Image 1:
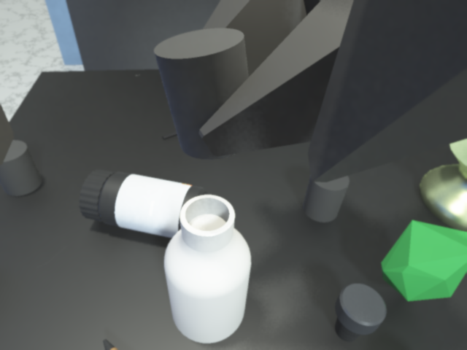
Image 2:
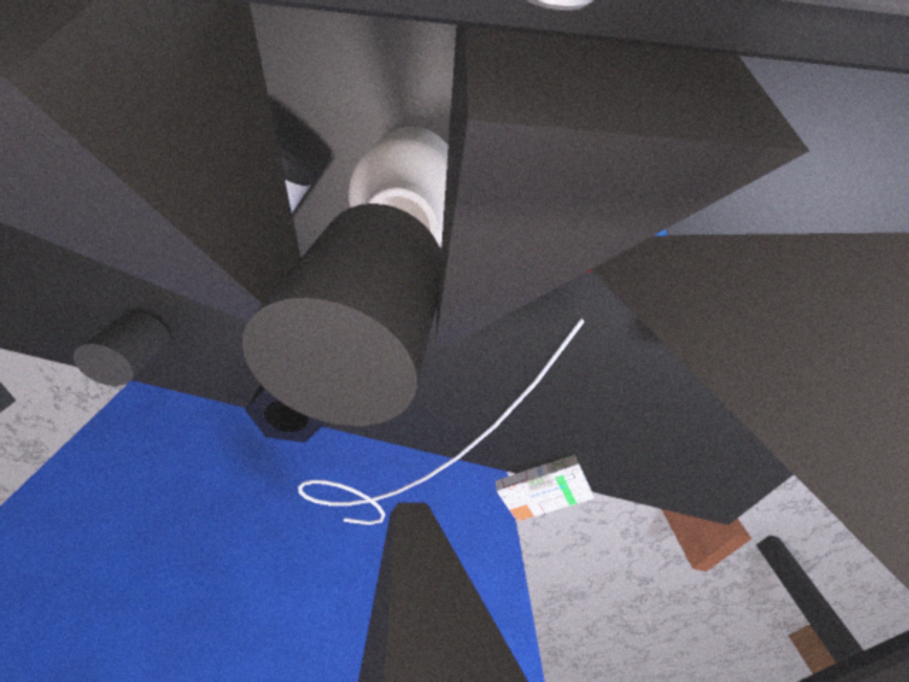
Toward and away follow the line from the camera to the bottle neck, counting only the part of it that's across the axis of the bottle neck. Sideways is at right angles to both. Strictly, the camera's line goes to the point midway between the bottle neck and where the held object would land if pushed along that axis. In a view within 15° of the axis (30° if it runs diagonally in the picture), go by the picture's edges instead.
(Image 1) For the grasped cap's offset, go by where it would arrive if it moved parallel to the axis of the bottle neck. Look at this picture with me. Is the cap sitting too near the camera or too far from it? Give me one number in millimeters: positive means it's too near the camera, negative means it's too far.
-1.6 mm

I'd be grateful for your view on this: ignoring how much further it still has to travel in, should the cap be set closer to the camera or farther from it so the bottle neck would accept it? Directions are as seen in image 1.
closer

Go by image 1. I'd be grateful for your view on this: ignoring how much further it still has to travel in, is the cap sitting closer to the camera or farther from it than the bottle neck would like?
farther

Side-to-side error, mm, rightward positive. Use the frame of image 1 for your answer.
3.6 mm

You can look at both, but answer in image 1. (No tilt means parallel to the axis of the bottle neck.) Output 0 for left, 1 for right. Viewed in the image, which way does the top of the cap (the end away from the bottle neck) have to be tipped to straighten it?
1

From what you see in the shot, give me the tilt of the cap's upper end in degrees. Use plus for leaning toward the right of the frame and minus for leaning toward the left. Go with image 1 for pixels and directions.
-10.1°

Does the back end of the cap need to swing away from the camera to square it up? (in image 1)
No
